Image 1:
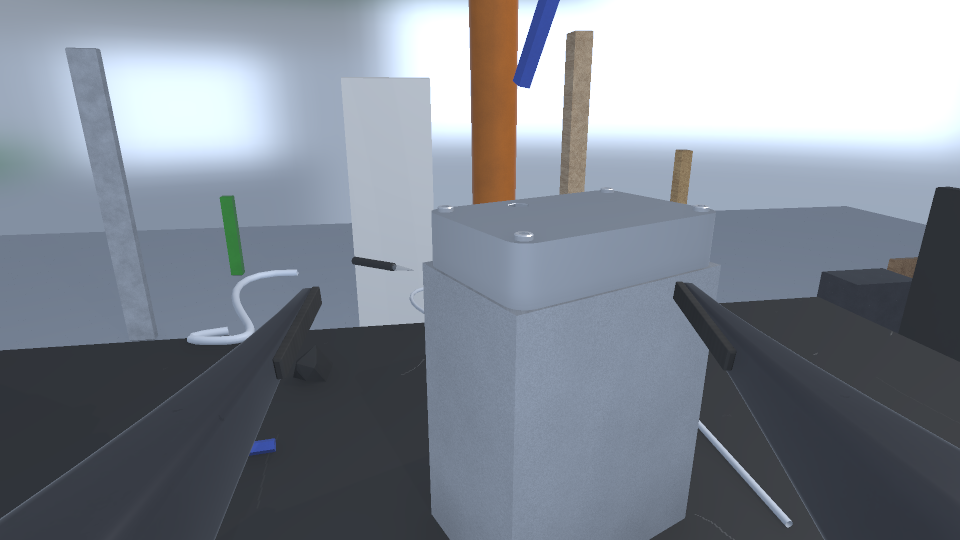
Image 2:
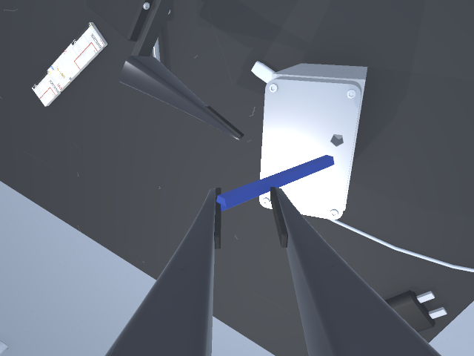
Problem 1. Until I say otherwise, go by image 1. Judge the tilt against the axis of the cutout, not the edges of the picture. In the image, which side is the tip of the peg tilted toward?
Left
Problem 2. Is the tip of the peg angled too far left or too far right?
Too far left
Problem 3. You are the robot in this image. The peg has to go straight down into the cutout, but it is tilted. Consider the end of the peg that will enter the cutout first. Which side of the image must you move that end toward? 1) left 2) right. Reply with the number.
2
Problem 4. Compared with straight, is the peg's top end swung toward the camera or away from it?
The top end is swung toward the camera.
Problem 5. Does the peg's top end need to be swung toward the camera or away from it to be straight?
The top end needs to be swung away from the camera.
